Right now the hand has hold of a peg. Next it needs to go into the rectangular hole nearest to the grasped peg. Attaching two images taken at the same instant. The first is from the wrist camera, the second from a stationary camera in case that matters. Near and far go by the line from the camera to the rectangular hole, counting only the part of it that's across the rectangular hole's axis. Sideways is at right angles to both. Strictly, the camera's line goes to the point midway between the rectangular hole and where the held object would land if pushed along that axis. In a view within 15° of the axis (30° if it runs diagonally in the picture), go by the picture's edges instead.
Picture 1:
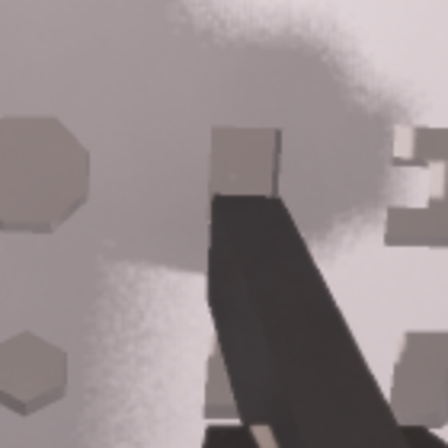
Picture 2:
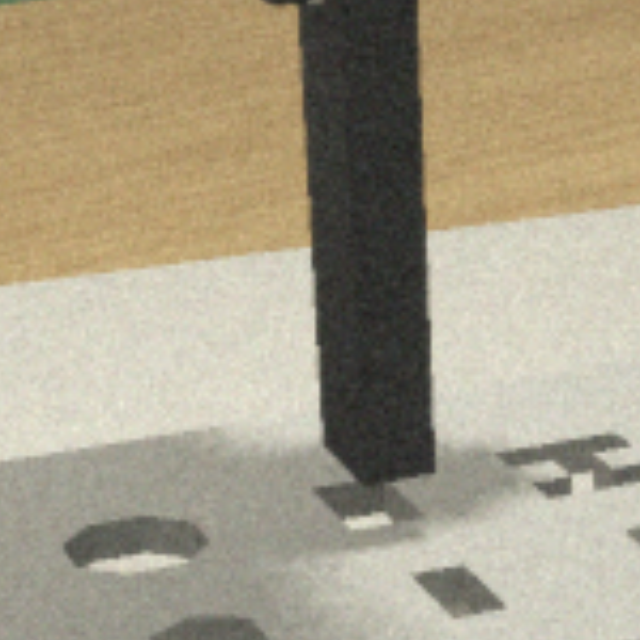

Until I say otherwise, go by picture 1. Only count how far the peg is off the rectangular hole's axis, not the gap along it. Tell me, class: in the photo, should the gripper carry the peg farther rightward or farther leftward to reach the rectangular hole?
It should carry it farther rightward.
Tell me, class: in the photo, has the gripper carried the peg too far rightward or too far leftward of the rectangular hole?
It has carried it too far leftward.
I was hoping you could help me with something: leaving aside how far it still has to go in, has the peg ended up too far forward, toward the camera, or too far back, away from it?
back
